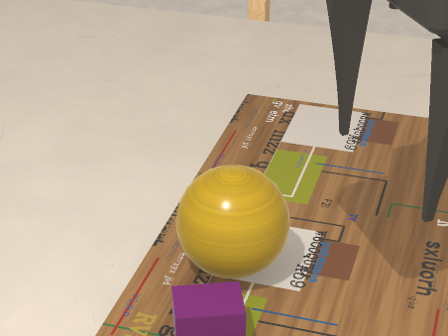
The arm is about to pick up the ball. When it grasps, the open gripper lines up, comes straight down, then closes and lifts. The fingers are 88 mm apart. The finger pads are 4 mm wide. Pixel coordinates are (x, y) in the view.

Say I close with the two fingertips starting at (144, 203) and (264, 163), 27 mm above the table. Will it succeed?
No
